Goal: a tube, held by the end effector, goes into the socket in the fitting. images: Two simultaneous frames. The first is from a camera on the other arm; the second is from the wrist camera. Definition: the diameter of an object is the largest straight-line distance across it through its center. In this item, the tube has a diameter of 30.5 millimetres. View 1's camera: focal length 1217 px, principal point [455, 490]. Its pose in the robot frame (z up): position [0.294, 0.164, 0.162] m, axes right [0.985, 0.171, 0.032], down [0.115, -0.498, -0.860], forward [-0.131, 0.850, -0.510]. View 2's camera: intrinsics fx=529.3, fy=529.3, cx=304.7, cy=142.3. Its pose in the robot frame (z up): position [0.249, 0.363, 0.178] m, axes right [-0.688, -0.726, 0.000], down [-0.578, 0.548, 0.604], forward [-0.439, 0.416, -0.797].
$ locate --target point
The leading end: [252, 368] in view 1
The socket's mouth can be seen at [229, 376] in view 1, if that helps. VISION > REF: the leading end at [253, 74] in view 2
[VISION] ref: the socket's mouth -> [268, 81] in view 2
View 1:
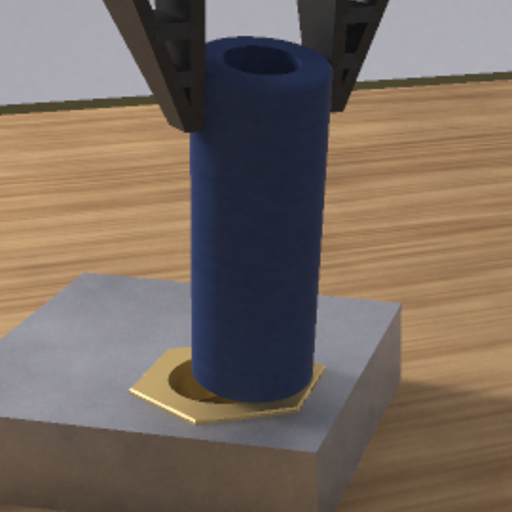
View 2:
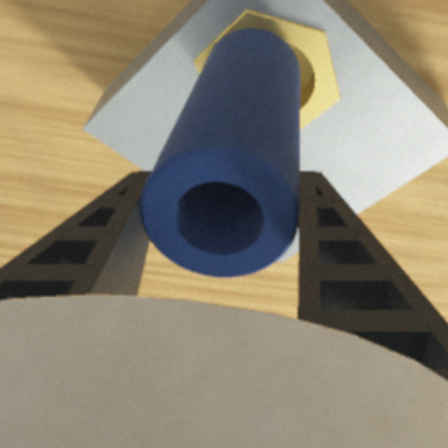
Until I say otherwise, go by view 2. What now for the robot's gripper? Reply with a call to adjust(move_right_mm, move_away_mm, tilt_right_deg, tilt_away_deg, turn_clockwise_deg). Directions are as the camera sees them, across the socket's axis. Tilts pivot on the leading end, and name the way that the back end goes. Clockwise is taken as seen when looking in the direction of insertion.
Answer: adjust(5.3, 3.1, 1, 10, 0)
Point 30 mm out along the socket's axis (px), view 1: [222, 264]
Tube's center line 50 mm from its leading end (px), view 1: [258, 185]
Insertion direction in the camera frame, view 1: [-0.03, 0.86, 0.51]
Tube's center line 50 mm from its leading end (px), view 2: [236, 147]
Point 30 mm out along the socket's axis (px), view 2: [263, 134]
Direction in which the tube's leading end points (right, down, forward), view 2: [-0.01, -0.46, 0.89]
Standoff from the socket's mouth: 2.7 mm
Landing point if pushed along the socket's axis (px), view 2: [254, 70]
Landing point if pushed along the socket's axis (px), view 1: [253, 377]

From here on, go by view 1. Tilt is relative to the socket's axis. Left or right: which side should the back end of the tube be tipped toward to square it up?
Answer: Left

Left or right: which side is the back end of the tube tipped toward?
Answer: Right
